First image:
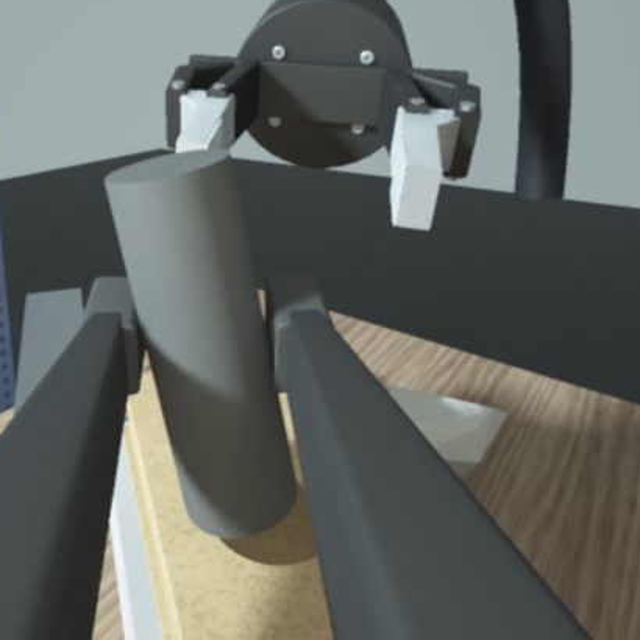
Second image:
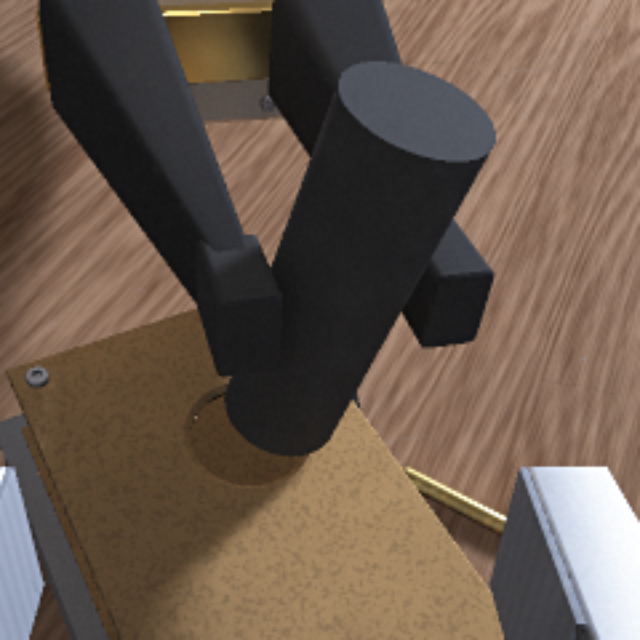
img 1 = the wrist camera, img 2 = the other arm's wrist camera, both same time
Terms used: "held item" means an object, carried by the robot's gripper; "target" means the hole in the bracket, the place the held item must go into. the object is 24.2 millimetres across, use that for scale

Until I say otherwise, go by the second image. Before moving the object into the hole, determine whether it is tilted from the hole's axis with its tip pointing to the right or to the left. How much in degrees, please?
left, 10 degrees

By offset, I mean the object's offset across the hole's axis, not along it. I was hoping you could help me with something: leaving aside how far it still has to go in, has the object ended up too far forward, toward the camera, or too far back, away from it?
back

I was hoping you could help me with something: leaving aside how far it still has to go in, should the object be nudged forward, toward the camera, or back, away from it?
forward

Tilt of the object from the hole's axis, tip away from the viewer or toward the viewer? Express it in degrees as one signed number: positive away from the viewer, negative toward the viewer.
-3

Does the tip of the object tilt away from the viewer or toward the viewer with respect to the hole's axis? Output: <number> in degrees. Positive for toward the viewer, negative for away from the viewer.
3

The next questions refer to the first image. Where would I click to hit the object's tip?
(240, 490)

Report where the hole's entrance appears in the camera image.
(271, 510)

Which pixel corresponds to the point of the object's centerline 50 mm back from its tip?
(191, 272)

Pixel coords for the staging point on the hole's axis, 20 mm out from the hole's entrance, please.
(272, 428)

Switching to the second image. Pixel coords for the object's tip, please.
(280, 408)

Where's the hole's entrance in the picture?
(248, 432)

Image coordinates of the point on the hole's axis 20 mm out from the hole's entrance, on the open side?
(255, 374)

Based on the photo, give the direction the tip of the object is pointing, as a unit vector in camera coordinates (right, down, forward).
[-0.26, 0.63, 0.73]

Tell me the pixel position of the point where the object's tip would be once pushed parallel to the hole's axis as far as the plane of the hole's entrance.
(278, 423)

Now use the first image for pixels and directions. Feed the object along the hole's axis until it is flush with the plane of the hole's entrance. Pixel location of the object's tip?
(240, 514)

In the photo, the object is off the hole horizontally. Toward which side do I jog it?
The right side

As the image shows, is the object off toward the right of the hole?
No
